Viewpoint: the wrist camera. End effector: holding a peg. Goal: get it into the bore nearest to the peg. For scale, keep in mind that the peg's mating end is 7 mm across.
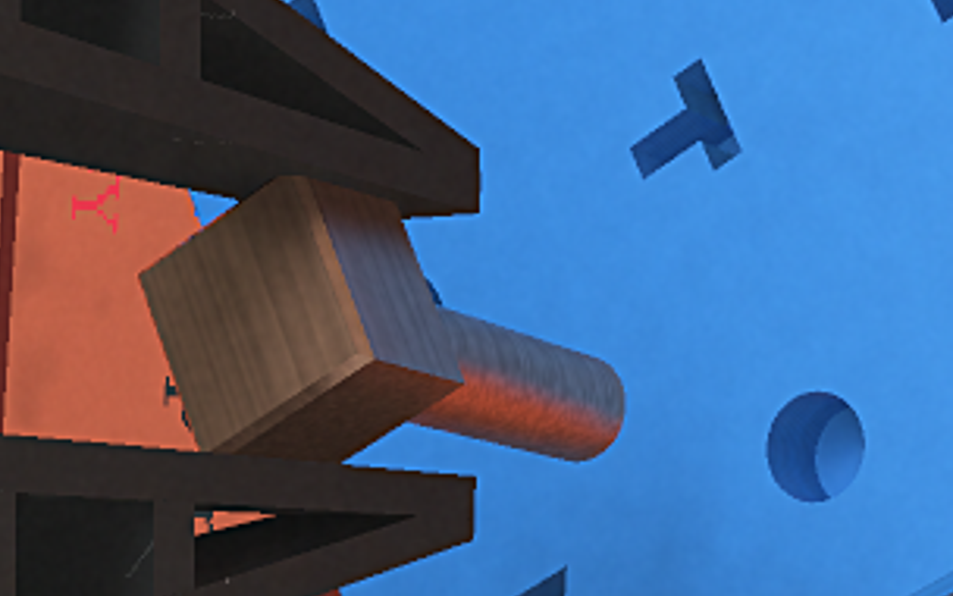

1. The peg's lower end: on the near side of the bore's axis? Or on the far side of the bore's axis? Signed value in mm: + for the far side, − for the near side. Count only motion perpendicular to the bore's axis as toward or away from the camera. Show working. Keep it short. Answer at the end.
Tip at (582, 409), bore at (815, 446)
Gap along the axis ≈ 20.6 mm
Pushed straight in, it lands at (744, 442)
Its miss has a component of 69.6 px to the far side
Scale that way ≈ 11.78 px/mm
Offset = 69.6 / 11.78 = 5.9 mm
=> 5.9

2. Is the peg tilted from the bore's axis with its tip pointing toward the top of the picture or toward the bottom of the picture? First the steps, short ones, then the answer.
Tip at (582, 409)
30 mm back along its center line: (258, 317)
If it were straight, that would be at (246, 340)
The difference has a component of 25.2 px toward the top of the picture
At about 19.37 px/mm, that's 25.2 / 19.37 = 1.3 mm
Its back end leans asin(1.3 / 30) = 2° that way, so its tip points toward the bottom of the picture
=> Down
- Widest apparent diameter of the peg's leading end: 107 px
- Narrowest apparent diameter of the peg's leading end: 89 px
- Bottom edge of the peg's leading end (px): (571, 461)
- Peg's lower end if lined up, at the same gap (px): (660, 413)
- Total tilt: 3°
